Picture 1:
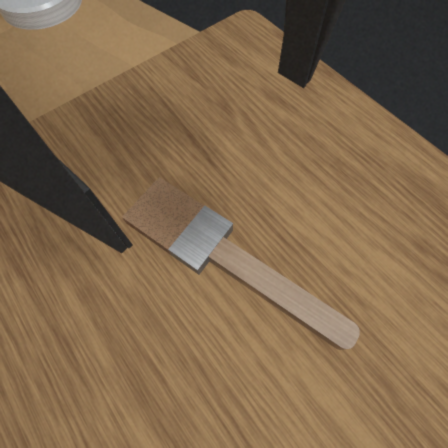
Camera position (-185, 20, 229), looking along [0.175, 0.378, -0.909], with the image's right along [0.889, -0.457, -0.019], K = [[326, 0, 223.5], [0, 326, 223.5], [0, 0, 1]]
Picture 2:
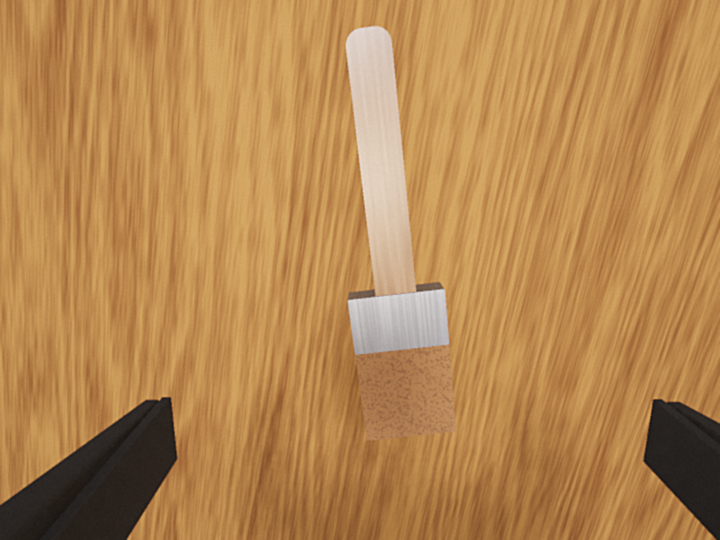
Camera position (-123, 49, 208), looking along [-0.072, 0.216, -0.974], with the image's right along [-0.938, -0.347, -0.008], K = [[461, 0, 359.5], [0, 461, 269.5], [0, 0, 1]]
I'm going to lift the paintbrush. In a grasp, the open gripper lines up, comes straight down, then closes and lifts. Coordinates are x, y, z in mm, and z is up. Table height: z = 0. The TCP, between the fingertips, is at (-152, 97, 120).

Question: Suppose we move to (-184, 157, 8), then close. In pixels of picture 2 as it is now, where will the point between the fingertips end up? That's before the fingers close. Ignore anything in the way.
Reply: (404, 423)

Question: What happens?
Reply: It's held firmly, and lifts cleanly.
